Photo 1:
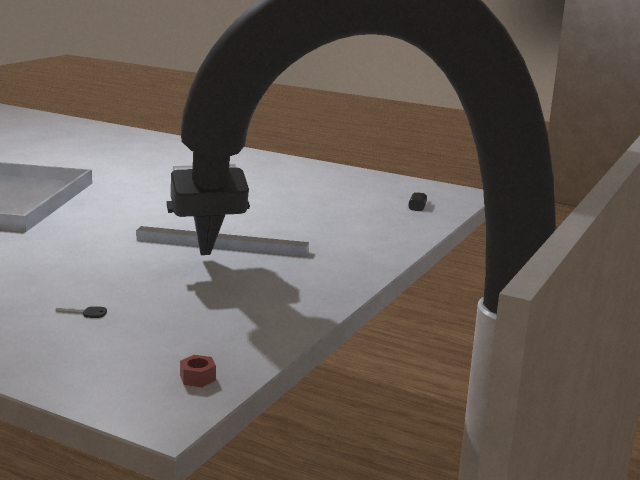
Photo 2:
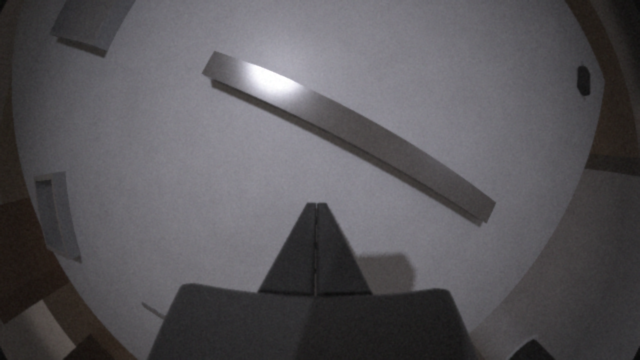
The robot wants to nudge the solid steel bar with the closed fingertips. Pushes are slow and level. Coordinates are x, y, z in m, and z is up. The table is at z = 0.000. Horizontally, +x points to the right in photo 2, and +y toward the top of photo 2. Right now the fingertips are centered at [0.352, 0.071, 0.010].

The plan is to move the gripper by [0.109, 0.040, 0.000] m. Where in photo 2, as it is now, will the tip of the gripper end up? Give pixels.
[465, 150]

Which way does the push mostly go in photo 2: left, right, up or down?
right

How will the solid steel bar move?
It slides, and turns counterclockwise by about 15° (seen from above).
